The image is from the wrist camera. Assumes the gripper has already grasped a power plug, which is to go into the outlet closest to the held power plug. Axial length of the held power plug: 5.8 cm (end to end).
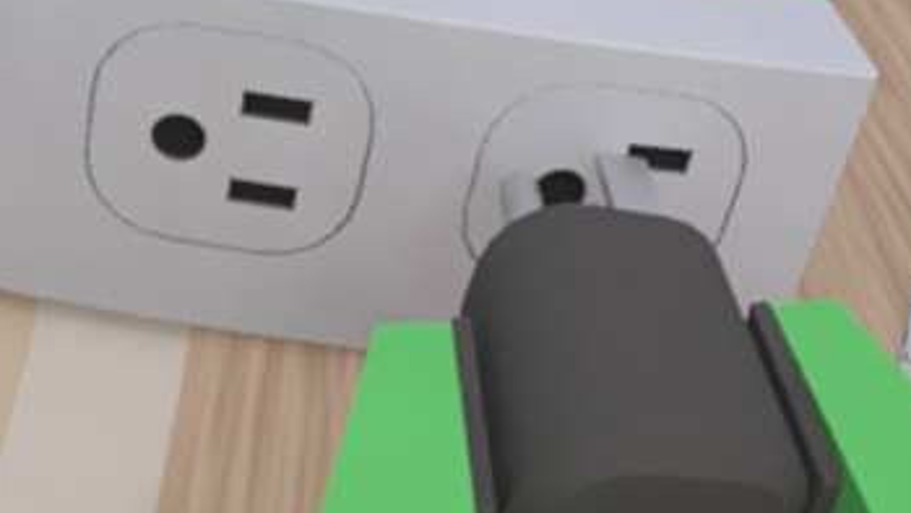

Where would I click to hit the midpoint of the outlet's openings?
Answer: (605, 196)
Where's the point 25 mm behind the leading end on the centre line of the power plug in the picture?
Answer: (596, 323)
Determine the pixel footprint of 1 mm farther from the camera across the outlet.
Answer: 6.4
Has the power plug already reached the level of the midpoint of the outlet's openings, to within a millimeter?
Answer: Yes
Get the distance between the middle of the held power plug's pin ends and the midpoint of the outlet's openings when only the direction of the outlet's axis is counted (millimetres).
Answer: 0.4
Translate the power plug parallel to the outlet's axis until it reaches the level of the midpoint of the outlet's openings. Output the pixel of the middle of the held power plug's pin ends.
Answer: (562, 192)
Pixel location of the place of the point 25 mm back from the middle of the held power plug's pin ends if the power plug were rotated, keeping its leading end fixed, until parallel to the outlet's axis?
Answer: (592, 324)
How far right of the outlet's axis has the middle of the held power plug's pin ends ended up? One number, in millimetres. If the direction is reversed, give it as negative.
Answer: -4.9
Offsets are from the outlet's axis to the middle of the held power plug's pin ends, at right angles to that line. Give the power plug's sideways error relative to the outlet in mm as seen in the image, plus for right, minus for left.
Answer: -4.9 mm
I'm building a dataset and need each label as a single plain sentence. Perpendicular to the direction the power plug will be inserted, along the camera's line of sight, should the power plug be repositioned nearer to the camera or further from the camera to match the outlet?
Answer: It should be repositioned further from the camera.
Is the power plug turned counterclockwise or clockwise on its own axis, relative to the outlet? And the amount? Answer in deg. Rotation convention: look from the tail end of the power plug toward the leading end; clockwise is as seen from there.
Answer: 4 degrees clockwise
